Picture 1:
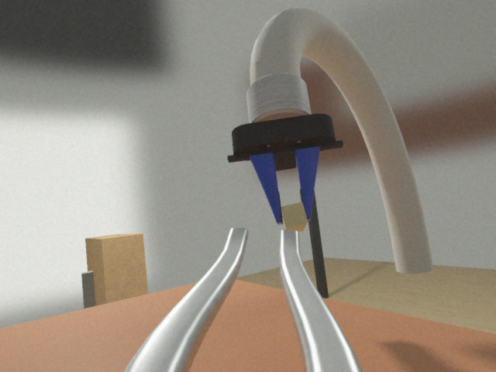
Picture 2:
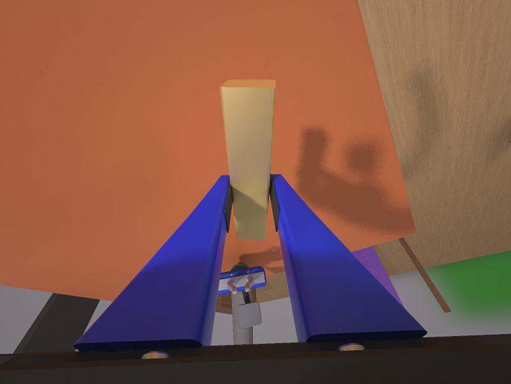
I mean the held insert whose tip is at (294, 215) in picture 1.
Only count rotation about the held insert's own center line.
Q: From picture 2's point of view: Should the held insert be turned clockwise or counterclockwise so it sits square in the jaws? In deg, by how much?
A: 6.8° counterclockwise
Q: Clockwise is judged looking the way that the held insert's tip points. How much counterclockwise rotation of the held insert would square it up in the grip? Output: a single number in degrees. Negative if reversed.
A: +6.8
